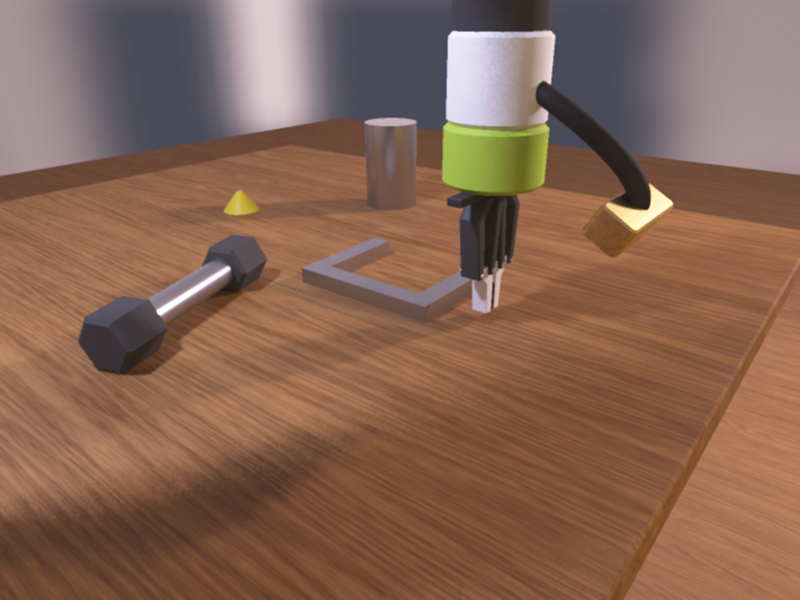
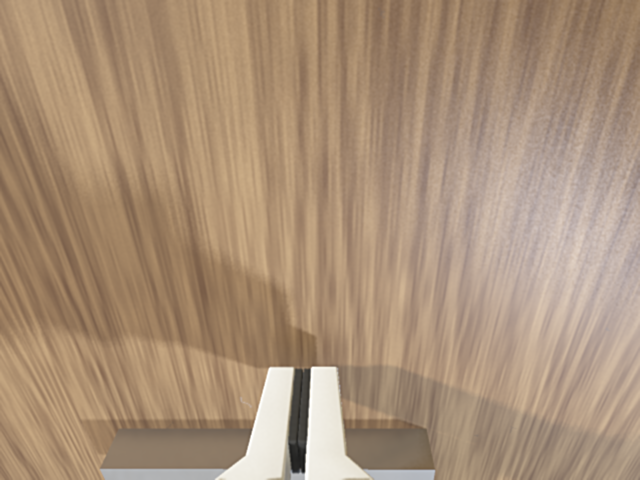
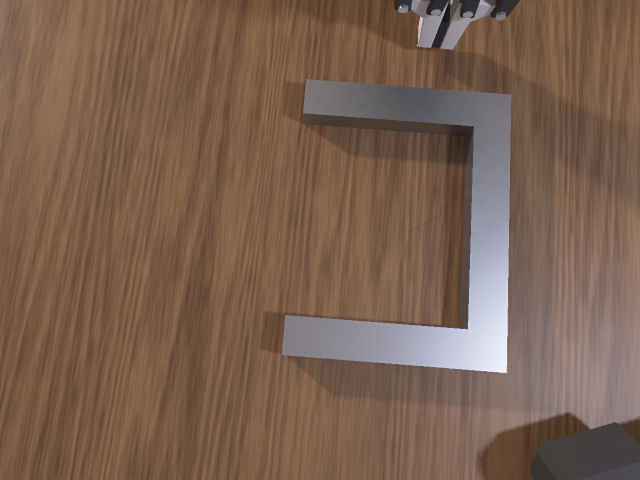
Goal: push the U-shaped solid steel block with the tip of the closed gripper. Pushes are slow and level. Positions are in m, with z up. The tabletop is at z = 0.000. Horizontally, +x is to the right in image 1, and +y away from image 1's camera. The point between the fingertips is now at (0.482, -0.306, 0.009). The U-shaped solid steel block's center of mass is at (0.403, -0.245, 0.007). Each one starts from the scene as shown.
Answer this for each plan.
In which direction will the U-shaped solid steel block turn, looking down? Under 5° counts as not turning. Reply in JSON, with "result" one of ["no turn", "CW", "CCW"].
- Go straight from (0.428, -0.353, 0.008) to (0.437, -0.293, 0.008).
{"result": "CCW"}
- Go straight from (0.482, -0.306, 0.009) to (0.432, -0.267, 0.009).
{"result": "no turn"}
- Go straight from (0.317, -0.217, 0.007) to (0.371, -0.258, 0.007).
{"result": "CCW"}
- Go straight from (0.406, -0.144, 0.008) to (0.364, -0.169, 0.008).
{"result": "CCW"}
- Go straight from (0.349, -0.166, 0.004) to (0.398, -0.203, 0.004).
{"result": "CW"}
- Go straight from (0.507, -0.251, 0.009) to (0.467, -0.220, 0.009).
{"result": "CCW"}
